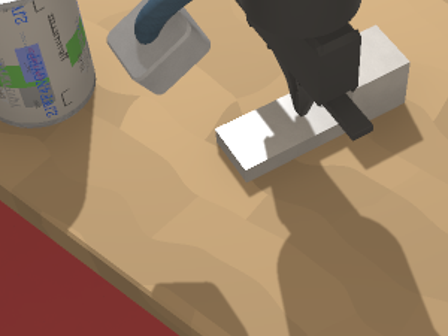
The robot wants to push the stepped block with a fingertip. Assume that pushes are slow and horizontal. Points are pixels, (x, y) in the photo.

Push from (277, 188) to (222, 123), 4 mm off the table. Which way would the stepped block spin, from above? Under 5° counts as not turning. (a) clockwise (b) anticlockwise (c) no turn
a
